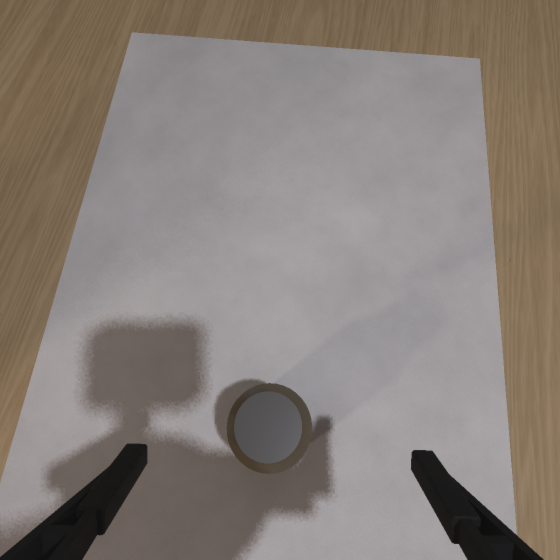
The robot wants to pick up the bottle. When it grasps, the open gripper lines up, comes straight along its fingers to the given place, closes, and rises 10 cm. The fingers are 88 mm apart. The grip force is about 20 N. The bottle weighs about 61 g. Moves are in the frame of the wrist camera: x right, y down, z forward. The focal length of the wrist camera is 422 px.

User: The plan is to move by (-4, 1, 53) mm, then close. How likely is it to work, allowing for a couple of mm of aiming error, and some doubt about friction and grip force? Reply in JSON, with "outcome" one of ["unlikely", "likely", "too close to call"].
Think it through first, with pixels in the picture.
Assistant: Open fingertips: (175, 408) and (367, 412)
Their height above the table: 61 mm
Way in: clear.
The fingers overlap it by 22 mm from their tips.
Width at the pads: 33 mm
Once gripped, the pads press on it about 35° from head-on.
Weight: about 61 g
Center of mass: (270, 427)
The pads can hold that.
Answer: {"outcome": "likely"}

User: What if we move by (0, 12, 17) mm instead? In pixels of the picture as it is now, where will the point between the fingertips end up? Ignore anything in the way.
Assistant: (279, 469)

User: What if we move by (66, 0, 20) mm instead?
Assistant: (451, 435)
